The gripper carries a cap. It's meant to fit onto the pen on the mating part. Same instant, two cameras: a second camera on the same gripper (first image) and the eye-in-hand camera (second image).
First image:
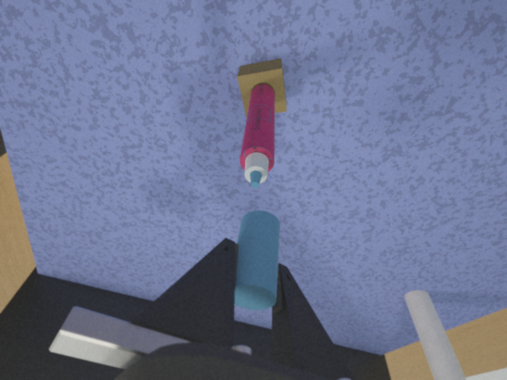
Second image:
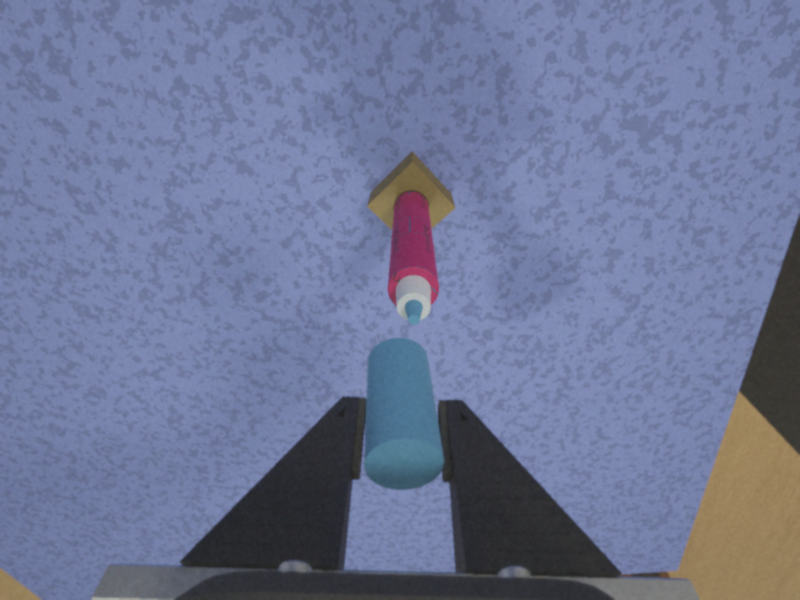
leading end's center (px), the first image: [260, 223]
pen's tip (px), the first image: [255, 184]
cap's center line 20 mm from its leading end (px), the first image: [256, 258]
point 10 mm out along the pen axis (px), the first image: [253, 197]
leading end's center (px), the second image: [397, 361]
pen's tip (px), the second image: [414, 319]
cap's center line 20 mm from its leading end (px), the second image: [400, 409]
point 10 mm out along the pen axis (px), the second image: [414, 336]
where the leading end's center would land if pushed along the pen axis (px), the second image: [399, 317]
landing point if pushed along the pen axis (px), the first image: [262, 190]

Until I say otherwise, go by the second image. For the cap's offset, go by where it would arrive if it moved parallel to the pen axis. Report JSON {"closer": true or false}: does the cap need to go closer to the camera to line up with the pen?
{"closer": false}

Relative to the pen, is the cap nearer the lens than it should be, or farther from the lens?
Nearer

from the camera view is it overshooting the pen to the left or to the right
to the left

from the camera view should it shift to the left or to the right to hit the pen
to the right

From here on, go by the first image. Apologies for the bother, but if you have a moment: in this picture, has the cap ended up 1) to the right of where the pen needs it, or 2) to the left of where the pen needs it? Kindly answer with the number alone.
1

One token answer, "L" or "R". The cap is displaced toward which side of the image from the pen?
R
